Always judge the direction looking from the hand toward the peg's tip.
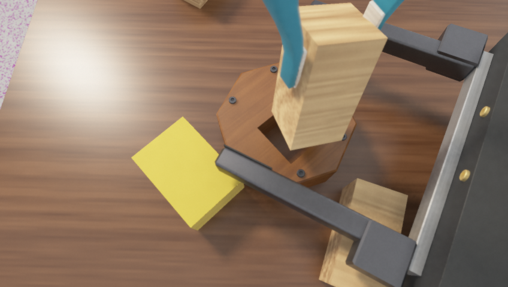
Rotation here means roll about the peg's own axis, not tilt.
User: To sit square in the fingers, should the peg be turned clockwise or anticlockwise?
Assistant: anticlockwise
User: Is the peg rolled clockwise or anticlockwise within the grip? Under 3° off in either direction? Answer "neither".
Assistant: clockwise
